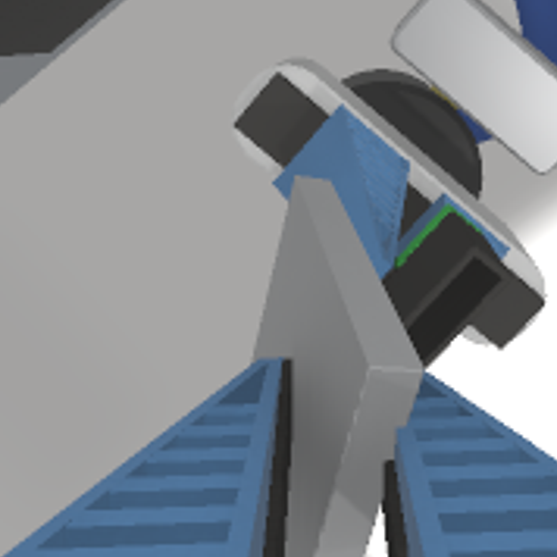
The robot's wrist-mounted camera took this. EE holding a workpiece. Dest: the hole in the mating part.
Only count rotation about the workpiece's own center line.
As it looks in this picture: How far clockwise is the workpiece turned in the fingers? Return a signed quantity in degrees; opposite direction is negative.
15

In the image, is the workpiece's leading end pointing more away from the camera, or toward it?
away
